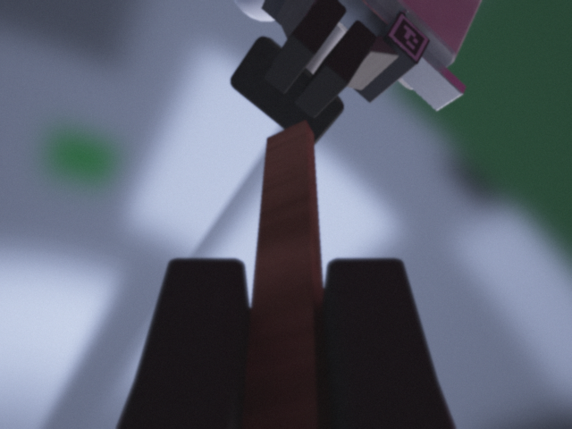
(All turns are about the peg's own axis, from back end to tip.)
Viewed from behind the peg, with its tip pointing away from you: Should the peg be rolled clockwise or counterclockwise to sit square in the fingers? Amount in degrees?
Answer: Clockwise, 28°
